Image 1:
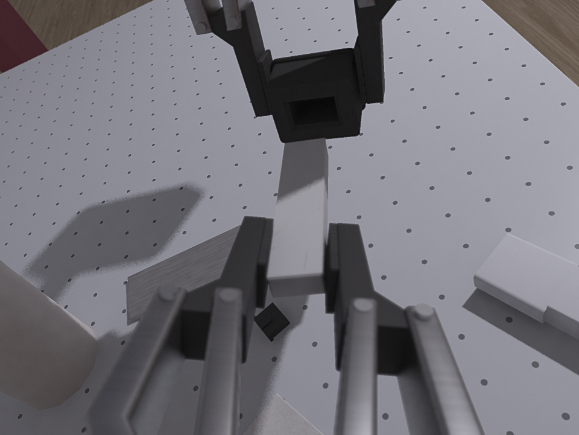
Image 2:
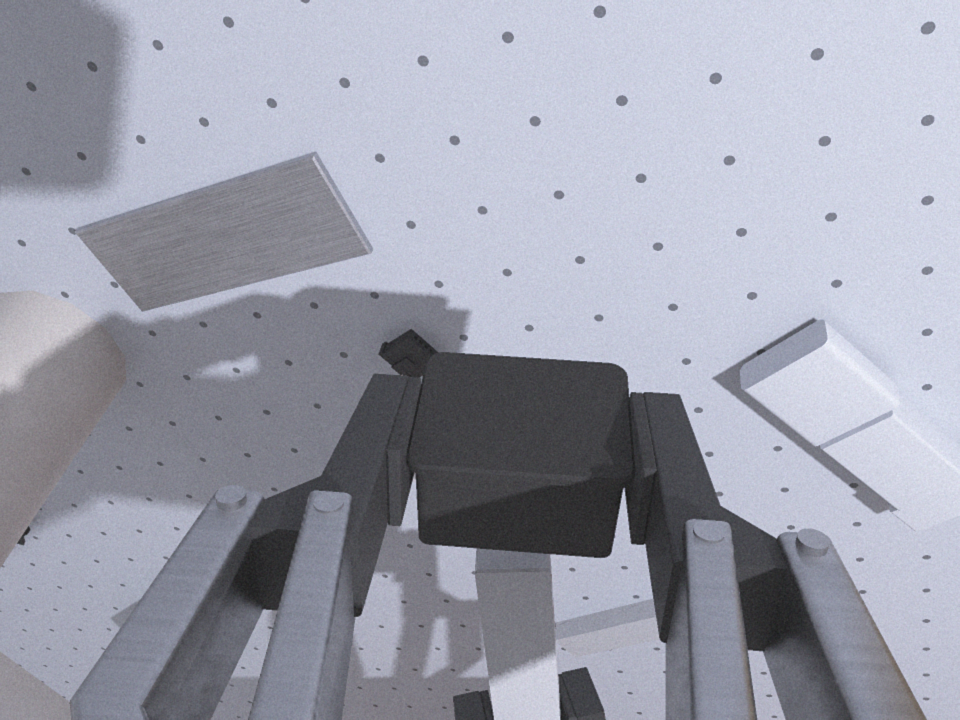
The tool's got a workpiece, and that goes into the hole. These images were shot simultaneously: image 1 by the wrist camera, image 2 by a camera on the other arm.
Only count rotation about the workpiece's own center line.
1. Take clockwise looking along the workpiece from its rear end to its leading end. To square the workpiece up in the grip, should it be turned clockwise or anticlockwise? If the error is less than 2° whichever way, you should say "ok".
clockwise

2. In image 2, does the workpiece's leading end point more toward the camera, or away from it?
toward
